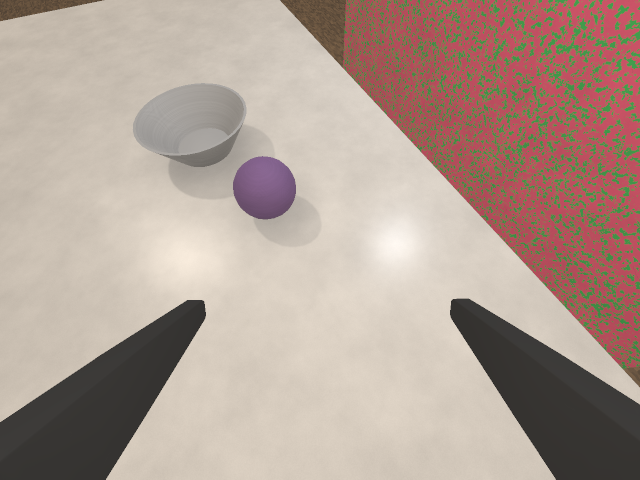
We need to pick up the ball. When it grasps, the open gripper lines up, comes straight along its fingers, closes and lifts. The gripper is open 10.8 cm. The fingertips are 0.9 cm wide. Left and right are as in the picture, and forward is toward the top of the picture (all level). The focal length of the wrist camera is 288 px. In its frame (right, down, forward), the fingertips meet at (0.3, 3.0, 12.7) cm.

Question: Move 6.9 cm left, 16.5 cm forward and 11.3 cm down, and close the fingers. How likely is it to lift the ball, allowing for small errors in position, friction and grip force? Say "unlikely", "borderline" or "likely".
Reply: borderline

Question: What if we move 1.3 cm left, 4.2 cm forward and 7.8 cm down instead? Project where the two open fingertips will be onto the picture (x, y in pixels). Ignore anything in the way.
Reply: (237, 284) and (381, 283)

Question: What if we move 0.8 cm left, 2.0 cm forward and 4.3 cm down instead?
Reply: (225, 297) and (403, 296)
